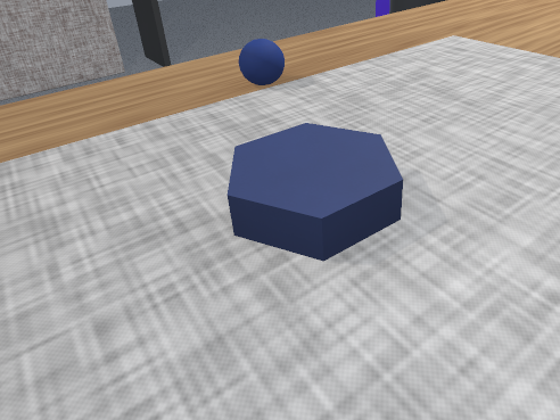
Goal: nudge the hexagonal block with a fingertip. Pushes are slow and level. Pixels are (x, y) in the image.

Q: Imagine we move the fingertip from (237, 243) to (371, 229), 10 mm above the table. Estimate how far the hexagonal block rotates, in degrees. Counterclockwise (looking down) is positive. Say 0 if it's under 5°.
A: 24
